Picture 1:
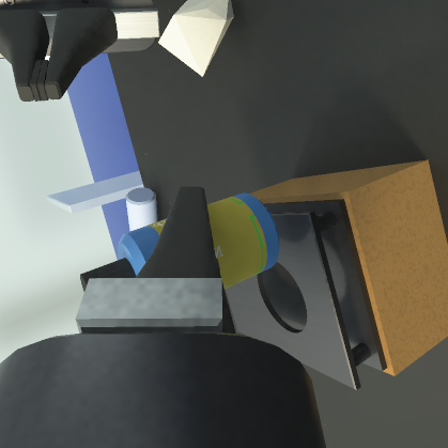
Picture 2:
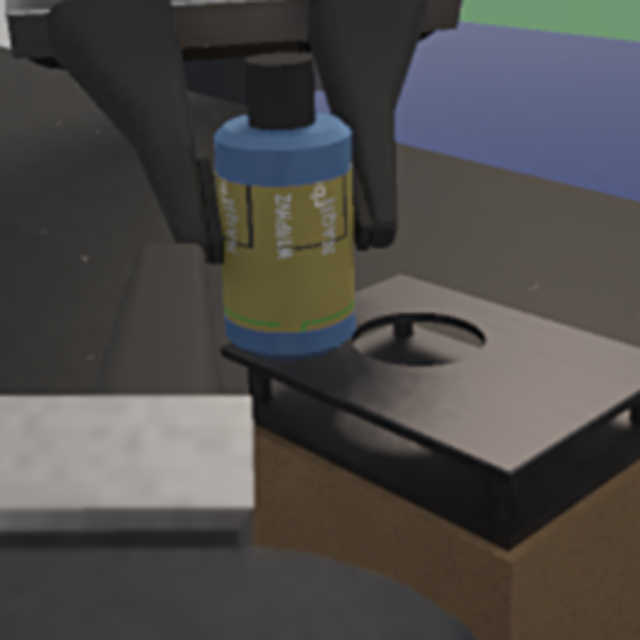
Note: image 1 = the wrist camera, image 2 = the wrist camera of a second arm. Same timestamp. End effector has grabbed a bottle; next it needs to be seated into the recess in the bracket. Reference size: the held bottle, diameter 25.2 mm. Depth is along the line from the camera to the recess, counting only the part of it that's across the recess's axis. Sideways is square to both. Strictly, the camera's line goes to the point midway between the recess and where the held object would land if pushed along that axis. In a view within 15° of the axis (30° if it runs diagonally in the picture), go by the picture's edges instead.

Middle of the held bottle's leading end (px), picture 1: (258, 228)
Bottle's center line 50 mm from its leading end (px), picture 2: (280, 83)
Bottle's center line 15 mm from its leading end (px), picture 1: (218, 244)
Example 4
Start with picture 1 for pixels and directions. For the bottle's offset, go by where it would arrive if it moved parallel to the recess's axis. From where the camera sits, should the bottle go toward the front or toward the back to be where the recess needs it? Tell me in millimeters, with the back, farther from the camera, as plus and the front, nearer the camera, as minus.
+17.2 mm
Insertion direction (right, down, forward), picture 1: [0.84, -0.29, 0.46]
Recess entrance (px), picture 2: (418, 337)
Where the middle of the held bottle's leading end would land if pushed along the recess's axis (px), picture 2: (291, 367)
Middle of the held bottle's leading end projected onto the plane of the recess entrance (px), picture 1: (274, 222)
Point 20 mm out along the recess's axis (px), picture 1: (233, 319)
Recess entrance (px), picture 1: (280, 295)
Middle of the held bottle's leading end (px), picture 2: (290, 336)
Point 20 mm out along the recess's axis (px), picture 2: (417, 245)
